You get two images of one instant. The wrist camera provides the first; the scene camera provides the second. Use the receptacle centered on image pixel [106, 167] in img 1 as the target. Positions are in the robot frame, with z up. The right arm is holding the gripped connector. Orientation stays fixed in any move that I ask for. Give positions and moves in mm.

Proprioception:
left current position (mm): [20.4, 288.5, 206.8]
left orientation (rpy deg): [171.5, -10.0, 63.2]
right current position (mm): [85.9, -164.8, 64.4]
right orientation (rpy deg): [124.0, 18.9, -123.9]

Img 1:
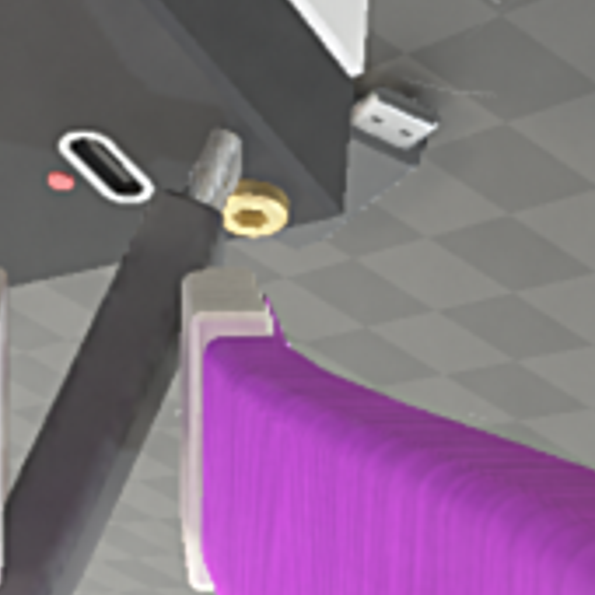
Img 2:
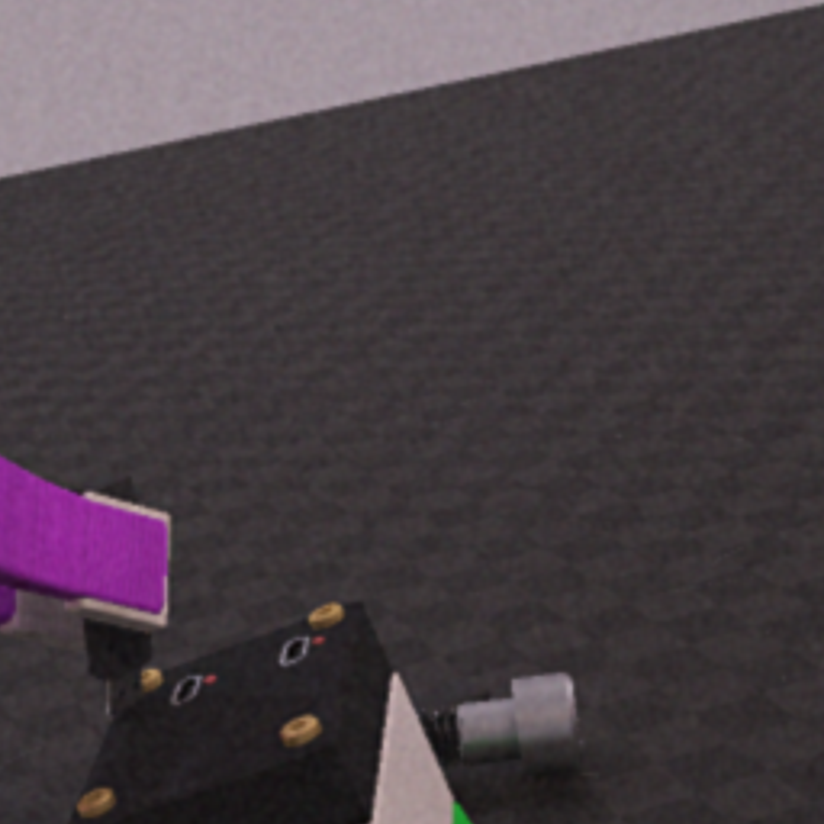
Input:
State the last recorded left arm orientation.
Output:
[171.5, -10.0, 63.2]
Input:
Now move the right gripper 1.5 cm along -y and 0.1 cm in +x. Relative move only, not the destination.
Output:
[1.0, -15.0, 0.0]
